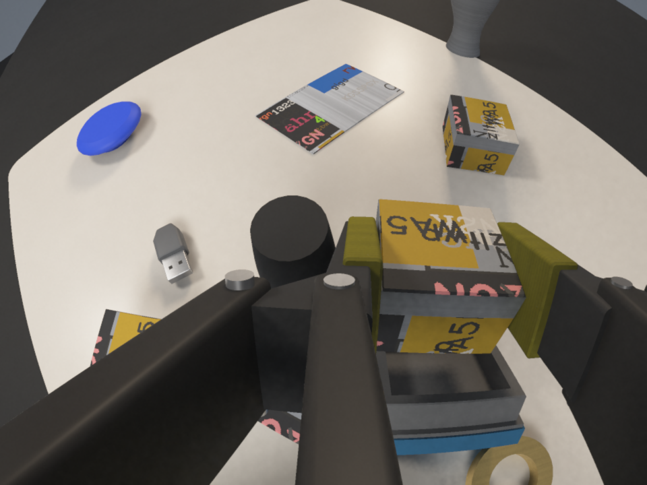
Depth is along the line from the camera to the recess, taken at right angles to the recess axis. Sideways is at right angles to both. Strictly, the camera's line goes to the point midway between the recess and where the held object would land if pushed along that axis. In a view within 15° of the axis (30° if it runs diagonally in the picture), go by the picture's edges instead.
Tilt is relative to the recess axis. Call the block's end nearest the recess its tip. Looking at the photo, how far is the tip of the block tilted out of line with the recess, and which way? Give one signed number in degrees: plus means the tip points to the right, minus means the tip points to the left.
-8°
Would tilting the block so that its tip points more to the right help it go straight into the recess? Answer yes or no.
yes
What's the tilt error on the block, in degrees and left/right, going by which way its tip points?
8° left
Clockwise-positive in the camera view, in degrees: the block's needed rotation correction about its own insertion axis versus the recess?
-2°
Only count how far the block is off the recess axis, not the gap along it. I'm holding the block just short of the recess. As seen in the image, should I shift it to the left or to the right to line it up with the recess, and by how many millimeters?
To the right, 7.3 mm
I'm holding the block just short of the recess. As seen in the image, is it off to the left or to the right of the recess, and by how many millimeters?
To the left, 7.3 mm
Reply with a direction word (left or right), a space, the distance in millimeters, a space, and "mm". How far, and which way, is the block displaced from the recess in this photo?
left 7.3 mm
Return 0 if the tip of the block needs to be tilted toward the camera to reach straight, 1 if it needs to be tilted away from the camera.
0
